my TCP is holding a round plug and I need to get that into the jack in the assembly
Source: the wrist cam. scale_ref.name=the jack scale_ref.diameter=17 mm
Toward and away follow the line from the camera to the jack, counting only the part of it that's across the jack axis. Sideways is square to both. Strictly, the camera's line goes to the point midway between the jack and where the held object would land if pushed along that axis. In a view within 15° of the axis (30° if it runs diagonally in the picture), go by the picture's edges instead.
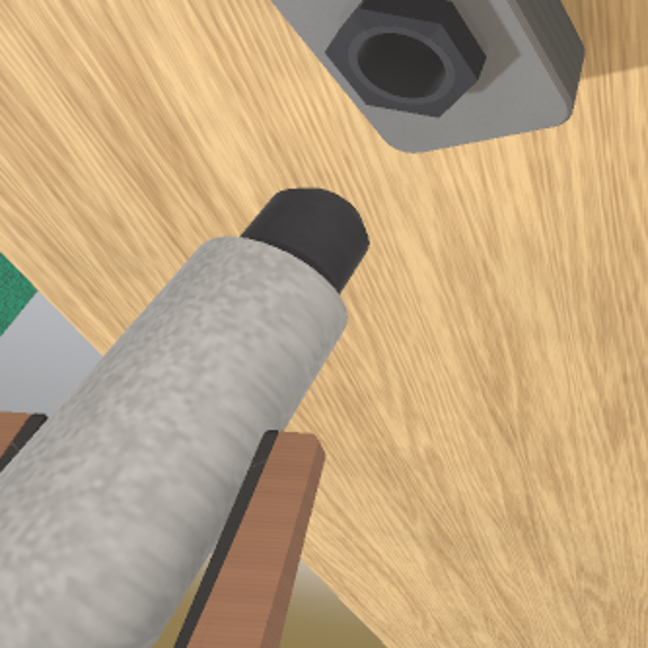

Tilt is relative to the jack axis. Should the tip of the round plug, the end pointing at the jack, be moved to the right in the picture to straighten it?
No

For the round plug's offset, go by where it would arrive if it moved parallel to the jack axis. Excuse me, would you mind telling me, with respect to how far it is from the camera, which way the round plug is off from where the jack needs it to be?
Too far from the camera

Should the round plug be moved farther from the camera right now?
No
